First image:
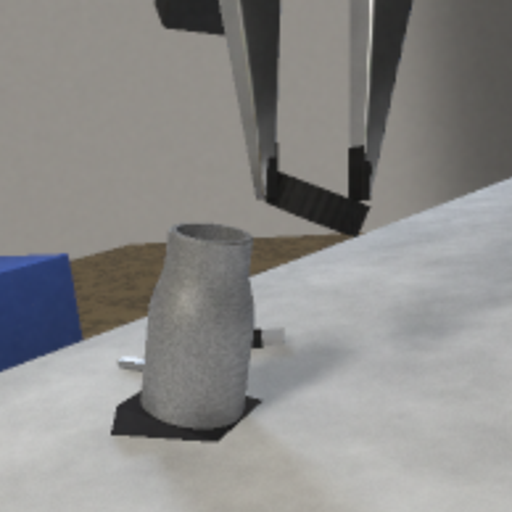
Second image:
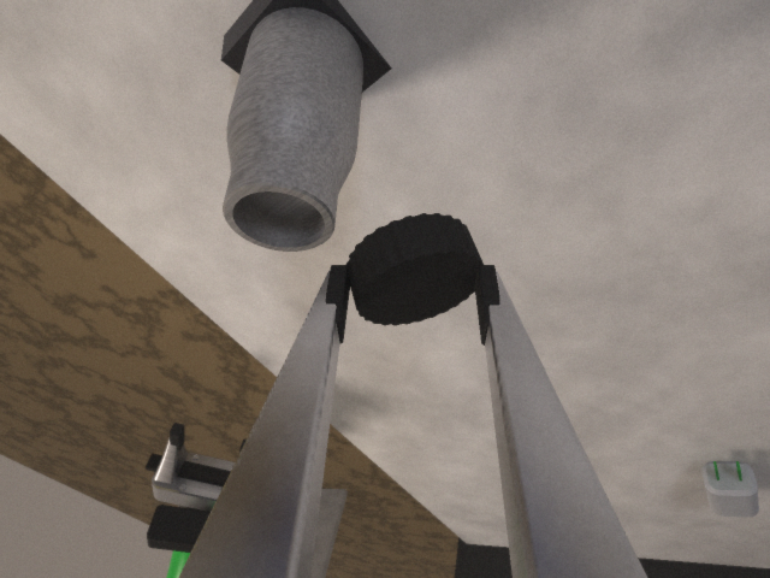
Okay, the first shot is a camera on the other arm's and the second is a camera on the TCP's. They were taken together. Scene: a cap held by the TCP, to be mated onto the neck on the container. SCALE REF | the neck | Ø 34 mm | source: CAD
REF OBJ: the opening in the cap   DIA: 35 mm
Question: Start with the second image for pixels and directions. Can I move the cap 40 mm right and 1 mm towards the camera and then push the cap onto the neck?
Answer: Not yet. That move goes the wrong way. Tilt the cap's back end 16.5° left and 3.1° away from the camera, pivoting on its leading end. Move the cap 40 mm left and 1 mm towards the camera. Then slide it straight on.
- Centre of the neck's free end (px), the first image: (210, 232)
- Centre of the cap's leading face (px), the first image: (310, 219)
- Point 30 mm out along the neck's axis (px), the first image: (219, 157)
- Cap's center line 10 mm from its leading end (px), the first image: (320, 196)
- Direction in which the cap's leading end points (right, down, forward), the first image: [-0.35, 0.92, 0.17]
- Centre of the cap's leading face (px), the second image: (408, 256)
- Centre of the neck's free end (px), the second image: (279, 221)
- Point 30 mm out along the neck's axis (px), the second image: (264, 309)
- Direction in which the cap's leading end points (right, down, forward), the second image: [-0.26, -0.83, 0.49]
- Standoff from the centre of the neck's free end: 7 mm
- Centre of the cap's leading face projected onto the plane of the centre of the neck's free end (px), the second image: (408, 236)
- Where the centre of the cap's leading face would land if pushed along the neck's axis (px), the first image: (307, 237)
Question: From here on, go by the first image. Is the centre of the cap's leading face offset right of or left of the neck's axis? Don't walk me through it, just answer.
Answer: Right
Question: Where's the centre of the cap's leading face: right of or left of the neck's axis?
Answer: Right
